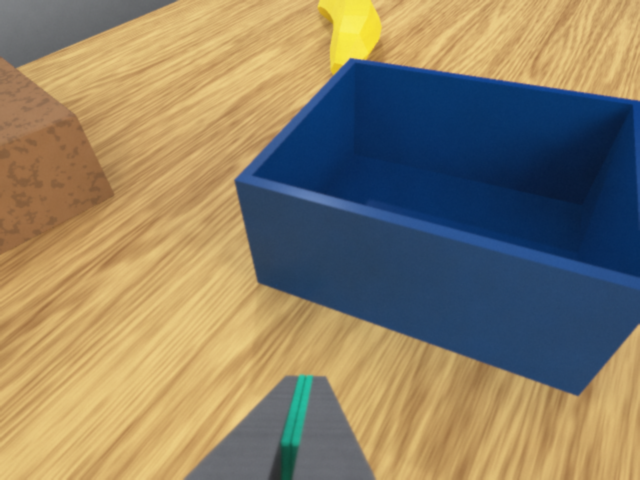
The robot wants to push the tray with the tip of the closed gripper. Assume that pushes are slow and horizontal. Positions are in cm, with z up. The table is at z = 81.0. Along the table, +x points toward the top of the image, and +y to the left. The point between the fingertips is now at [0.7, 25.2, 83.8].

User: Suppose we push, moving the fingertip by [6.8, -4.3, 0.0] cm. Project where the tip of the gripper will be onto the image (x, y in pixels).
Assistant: [428, 211]

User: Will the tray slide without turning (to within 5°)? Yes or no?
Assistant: Yes

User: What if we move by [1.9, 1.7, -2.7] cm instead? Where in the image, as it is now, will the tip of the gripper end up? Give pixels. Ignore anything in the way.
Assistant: [262, 376]

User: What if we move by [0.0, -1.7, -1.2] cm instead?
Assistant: [372, 412]

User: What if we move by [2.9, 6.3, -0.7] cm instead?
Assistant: [114, 320]

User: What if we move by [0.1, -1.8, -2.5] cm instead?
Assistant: [370, 429]
